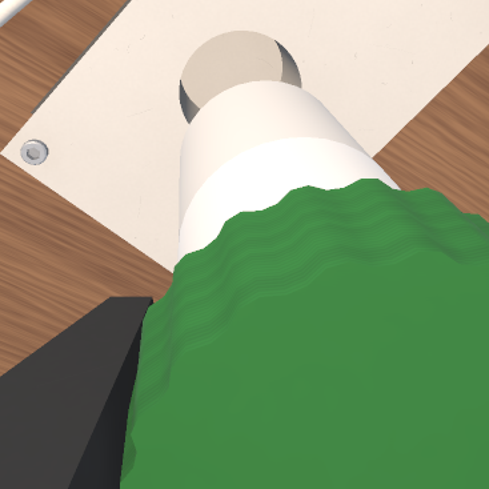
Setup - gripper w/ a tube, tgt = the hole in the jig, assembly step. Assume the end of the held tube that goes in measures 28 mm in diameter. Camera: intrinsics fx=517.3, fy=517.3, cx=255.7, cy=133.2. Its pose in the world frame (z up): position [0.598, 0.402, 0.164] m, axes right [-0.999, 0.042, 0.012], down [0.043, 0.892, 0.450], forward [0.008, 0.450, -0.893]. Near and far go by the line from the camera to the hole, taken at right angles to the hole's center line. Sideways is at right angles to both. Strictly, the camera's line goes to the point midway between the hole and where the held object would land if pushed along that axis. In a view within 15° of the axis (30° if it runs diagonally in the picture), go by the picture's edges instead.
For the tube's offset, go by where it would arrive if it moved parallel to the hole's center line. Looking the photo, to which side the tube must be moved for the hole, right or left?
Right

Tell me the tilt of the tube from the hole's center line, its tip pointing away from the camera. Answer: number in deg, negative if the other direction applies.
0

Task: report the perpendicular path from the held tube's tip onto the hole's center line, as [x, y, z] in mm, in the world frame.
[-0.3, -2.5, -0.3]

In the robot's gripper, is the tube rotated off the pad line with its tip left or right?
left

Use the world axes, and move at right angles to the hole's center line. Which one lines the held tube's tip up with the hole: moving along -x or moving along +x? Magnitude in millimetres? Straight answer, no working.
-x, 0.3 mm

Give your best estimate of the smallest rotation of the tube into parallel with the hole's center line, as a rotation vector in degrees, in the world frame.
[0, 0, 0]

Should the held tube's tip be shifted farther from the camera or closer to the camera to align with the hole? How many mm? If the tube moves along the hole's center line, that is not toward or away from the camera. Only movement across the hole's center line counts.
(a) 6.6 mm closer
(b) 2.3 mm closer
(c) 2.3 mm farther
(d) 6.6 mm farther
b

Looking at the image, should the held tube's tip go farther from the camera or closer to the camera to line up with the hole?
closer
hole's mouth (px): (241, 92)
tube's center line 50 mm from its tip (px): (348, 386)
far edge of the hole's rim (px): (262, 145)
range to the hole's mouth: 12.1 cm
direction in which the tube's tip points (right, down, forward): [-0.13, -0.33, 0.93]
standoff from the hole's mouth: 34.3 mm
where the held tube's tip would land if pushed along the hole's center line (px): (240, 103)
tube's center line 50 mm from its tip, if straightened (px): (348, 386)
